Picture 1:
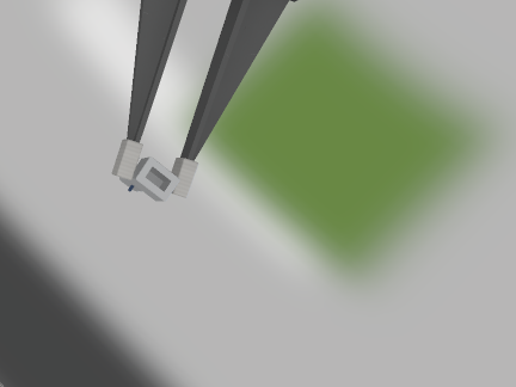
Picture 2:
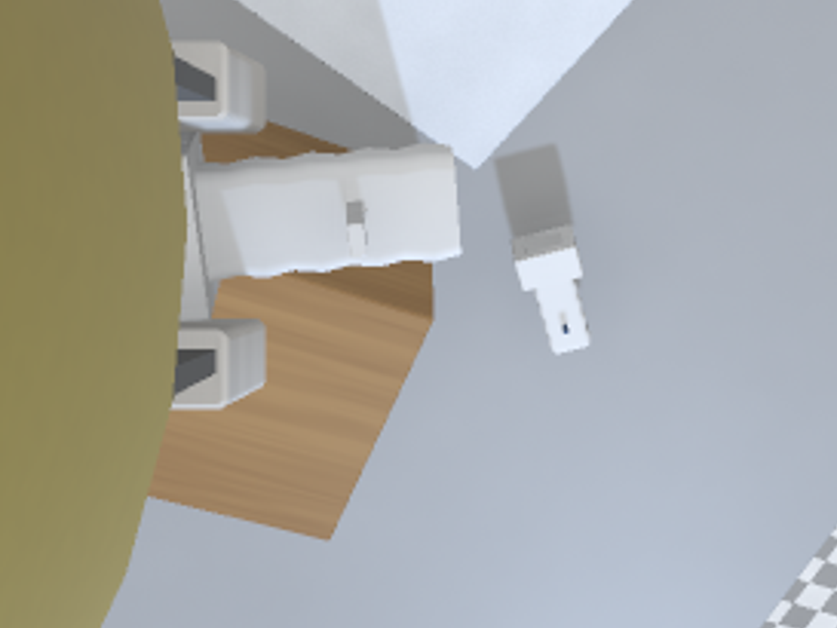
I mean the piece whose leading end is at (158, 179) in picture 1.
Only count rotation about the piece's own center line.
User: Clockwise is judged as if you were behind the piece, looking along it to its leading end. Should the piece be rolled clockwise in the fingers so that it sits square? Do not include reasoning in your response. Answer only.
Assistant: yes
